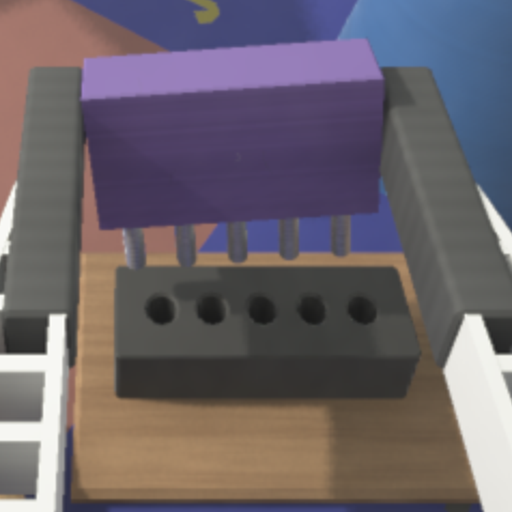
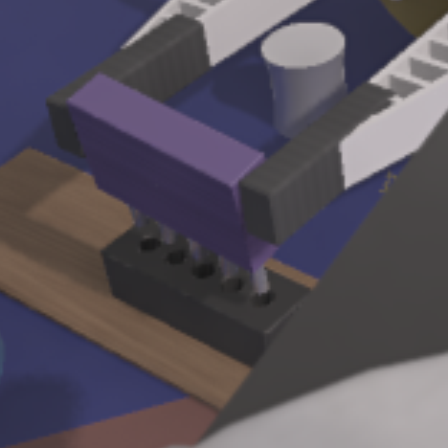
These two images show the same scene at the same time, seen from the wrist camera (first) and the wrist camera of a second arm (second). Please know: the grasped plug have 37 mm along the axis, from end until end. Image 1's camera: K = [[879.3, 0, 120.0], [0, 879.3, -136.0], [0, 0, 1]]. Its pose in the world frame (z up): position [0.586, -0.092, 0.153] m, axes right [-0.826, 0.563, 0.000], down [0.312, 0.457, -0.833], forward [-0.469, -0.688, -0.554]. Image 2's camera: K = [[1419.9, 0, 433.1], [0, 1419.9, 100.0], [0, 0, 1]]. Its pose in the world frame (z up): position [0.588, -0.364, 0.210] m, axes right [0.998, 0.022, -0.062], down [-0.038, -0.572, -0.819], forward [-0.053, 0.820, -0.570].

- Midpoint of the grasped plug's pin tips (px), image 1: (237, 255)
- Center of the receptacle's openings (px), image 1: (262, 308)
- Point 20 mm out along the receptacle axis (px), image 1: (274, 233)
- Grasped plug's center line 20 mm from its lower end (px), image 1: (232, 158)
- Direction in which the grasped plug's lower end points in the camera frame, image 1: [0.09, 0.90, 0.42]
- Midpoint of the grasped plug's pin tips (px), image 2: (200, 253)
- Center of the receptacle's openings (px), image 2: (203, 269)
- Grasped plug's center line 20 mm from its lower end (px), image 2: (180, 187)
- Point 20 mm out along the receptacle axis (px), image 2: (188, 193)
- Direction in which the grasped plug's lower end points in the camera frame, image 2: [0.07, 0.71, 0.70]
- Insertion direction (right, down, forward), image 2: [0.06, 0.82, 0.57]
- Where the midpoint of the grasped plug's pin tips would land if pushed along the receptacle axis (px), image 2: (206, 286)
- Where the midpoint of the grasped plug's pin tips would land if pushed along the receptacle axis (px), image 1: (233, 287)

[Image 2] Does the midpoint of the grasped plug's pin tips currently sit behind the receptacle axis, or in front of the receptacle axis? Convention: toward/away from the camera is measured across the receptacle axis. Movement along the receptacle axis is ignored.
In front

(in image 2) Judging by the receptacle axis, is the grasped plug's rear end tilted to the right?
No

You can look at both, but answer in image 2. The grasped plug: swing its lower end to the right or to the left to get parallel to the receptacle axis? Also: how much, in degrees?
3 deg left

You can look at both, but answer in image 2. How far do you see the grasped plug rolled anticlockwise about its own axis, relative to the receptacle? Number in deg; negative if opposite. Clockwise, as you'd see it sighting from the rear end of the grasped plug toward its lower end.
0

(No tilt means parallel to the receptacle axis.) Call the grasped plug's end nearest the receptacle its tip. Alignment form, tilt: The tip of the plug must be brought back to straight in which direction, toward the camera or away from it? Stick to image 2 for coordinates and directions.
The tip must be brought back 10° toward the camera.

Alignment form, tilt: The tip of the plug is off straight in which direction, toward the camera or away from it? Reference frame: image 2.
The tip is off straight by 10° away from the camera.
